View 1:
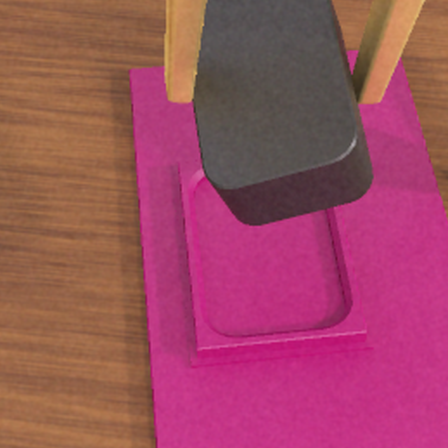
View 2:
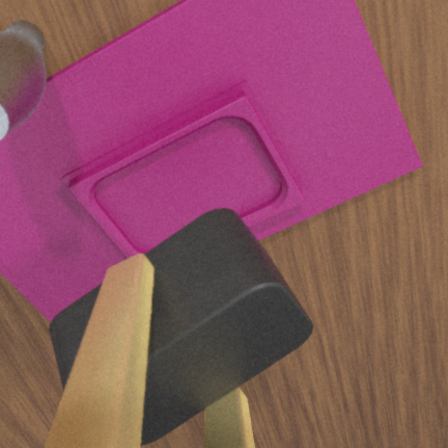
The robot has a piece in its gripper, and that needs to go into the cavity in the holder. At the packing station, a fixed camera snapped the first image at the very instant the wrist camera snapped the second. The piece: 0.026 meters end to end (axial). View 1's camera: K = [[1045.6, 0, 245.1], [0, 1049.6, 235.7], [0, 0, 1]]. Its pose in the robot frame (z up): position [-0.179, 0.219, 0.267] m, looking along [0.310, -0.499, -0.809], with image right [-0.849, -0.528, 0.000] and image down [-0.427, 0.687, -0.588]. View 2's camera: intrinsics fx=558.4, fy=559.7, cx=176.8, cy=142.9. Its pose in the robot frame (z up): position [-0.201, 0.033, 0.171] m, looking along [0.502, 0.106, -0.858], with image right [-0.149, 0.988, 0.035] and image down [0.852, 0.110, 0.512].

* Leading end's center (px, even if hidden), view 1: (287, 116)
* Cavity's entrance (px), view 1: (267, 241)
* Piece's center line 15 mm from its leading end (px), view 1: (274, 90)
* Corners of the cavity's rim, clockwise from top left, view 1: (191, 170), (317, 158), (351, 321), (209, 335)
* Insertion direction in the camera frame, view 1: [0.00, 0.59, 0.81]
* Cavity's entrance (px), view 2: (188, 195)
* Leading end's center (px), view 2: (164, 291)
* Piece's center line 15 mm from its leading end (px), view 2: (184, 337)
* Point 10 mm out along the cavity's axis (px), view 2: (190, 213)
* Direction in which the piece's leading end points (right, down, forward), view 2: [-0.36, -0.60, 0.72]
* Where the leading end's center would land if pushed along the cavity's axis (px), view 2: (162, 193)
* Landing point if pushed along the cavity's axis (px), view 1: (282, 220)
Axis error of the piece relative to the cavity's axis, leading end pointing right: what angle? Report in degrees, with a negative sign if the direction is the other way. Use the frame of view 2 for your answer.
-18.7
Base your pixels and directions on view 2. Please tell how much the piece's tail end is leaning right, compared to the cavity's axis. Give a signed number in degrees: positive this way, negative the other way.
18.7
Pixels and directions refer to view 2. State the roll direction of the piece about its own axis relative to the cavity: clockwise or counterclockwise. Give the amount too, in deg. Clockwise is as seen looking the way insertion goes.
0.3° counterclockwise
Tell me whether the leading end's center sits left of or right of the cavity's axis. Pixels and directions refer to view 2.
Left
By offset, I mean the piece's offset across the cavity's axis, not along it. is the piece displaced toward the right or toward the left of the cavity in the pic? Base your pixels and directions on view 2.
toward the left
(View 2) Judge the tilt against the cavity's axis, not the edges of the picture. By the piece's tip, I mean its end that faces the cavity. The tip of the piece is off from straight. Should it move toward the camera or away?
away
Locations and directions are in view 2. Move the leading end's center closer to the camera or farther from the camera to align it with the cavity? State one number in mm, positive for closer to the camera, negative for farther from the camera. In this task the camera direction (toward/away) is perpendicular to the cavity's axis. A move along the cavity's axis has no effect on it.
-1.6
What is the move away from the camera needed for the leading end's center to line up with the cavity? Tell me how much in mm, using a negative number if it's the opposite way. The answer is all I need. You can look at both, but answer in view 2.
1.6
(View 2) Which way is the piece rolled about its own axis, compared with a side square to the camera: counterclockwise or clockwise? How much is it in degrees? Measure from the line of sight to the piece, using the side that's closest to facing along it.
15.4° counterclockwise
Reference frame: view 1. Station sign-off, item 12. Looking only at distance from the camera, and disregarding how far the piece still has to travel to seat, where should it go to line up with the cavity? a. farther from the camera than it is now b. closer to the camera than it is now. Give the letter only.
b
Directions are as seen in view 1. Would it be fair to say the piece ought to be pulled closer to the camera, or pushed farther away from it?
pulled
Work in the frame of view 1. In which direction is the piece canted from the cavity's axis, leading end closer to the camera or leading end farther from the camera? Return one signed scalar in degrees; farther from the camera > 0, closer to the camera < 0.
15.3
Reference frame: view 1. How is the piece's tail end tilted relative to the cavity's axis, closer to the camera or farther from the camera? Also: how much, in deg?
15.3° closer
